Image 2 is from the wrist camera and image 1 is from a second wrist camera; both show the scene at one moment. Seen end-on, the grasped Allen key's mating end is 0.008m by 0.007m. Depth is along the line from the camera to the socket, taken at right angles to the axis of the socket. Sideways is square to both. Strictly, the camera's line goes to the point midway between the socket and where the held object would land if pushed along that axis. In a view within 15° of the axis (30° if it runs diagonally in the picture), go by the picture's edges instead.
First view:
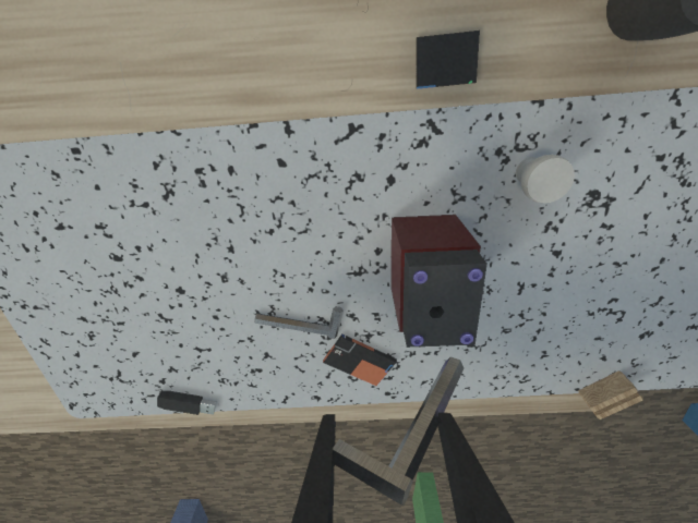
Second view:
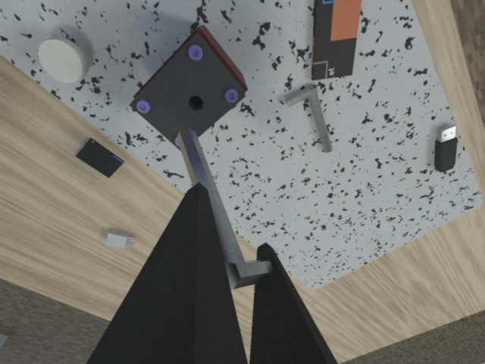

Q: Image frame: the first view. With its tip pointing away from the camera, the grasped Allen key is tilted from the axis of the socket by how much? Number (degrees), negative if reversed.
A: 14

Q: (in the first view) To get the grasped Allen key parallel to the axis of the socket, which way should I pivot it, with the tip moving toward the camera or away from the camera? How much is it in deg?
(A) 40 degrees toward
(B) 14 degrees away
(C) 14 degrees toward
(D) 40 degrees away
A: C

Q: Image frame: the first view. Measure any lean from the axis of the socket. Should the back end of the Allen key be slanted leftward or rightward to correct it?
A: It should be slanted rightward.

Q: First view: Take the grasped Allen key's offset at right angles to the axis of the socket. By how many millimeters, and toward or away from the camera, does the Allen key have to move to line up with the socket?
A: 1.8 mm away from the camera.

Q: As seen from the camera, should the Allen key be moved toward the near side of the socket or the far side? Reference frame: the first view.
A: far
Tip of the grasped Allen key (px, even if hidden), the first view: (454, 364)
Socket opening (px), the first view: (436, 312)
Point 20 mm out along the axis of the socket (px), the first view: (445, 337)
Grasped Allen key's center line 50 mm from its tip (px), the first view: (406, 461)
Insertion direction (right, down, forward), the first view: [0.00, -0.46, 0.89]
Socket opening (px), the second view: (195, 103)
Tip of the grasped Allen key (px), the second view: (185, 134)
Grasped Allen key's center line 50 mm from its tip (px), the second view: (226, 248)
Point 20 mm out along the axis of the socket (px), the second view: (191, 115)
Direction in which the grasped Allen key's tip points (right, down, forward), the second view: [-0.36, -0.81, 0.45]
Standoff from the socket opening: 38.9 mm
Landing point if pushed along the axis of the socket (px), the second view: (195, 106)
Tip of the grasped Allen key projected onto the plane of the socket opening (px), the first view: (434, 309)

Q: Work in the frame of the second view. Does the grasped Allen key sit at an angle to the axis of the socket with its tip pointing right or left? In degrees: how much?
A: Left, 27 degrees

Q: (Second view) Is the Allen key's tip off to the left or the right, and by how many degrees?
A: The left, 27°

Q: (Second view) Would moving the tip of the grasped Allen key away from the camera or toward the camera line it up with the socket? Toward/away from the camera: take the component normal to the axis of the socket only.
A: Toward

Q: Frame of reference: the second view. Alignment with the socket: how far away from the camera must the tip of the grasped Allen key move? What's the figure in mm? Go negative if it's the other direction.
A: -1.8
